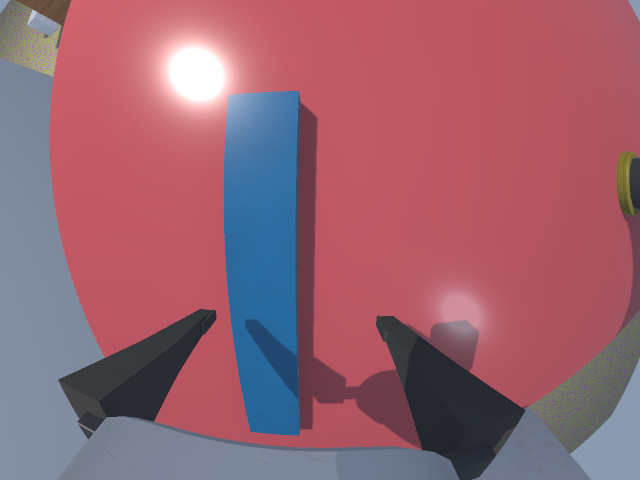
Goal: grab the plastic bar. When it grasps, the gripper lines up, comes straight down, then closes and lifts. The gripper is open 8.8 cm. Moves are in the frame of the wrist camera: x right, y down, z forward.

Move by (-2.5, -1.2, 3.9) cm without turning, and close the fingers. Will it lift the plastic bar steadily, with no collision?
Yes

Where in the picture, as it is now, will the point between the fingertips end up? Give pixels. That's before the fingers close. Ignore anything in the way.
(264, 284)

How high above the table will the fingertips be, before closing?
0.7 cm
